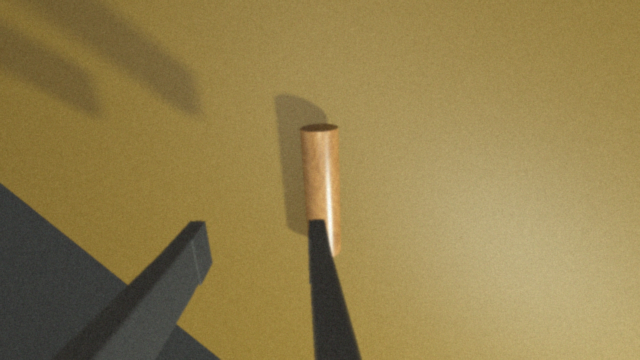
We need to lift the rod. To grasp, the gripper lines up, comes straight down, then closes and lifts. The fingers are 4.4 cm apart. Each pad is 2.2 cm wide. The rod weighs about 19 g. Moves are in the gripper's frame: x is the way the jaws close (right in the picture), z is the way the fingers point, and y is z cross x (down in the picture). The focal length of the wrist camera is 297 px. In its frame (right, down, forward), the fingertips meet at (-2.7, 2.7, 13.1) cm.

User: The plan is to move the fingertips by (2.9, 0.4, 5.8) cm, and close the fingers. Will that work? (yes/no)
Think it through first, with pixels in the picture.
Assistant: Open fingertips: (287, 194) and (357, 193)
Their height above the table: 1.1 cm
Way in: clear.
The fingers overlap it by 1.2 cm from their tips.
Width at the pads: 2.2 cm
Once gripped, the pads press on it head-on.
Weight: about 19 g
Center of mass: (322, 193), 0.0 cm horizontally from the middle of where it's gripped
The pads can hold that.
Answer: yes

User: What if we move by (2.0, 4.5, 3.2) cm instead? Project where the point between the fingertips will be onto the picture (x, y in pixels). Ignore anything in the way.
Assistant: (309, 274)

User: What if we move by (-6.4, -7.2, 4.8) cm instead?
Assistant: (135, 65)

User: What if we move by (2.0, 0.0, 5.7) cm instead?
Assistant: (308, 188)

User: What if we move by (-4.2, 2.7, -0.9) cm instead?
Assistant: (167, 304)

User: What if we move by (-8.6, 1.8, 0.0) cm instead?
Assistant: (75, 277)
